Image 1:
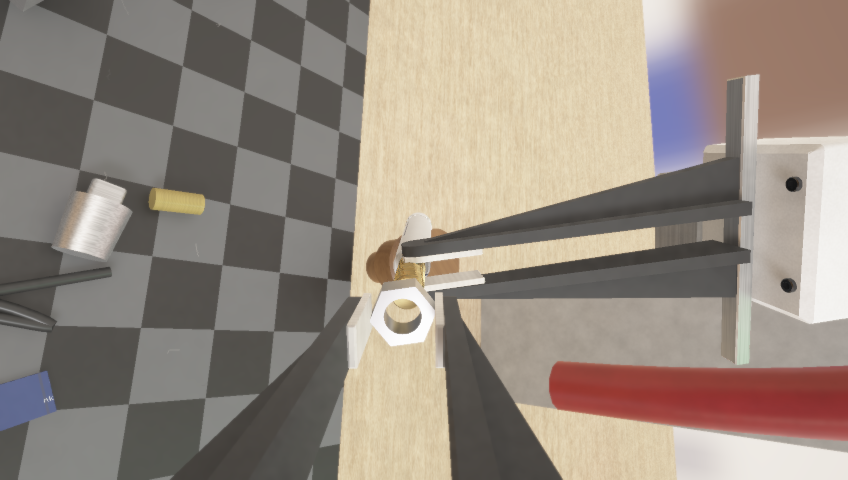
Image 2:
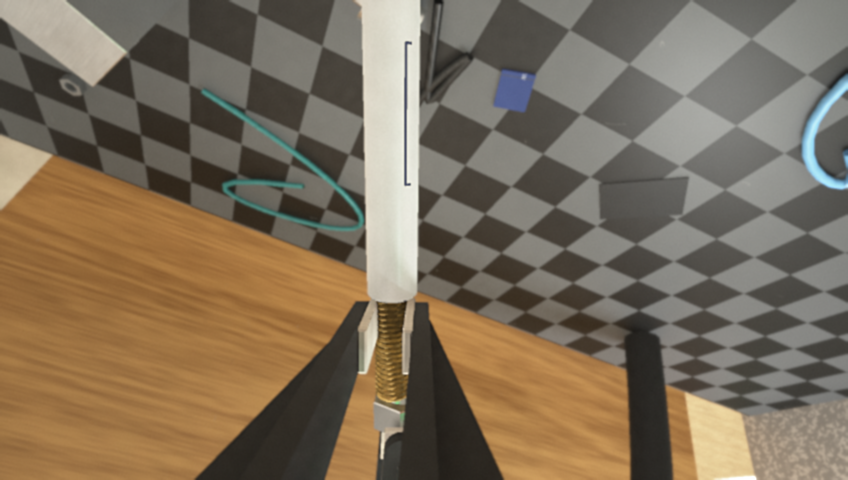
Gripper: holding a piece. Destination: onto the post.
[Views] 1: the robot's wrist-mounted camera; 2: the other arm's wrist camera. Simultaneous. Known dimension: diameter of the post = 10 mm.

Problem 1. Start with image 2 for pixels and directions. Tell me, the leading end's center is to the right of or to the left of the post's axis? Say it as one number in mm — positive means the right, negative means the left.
3.0
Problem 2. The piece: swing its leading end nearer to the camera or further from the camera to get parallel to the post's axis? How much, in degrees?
nearer, 2.4°
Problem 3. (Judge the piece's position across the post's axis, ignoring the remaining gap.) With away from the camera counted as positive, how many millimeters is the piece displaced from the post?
1.1 mm
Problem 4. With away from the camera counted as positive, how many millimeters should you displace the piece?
-1.1 mm
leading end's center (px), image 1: (403, 305)
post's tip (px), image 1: (407, 294)
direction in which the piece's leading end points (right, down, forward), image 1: [-0.03, -0.21, 0.98]
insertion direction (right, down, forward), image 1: [0.01, -0.21, 0.98]
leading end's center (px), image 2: (402, 394)
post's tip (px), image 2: (392, 392)
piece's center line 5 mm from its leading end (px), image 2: (402, 409)
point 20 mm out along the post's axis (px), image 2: (392, 450)
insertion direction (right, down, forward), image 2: [0.02, -0.96, -0.26]
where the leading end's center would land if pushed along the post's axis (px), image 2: (402, 390)
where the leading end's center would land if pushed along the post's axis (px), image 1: (403, 304)
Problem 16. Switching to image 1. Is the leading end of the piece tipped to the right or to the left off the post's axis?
left
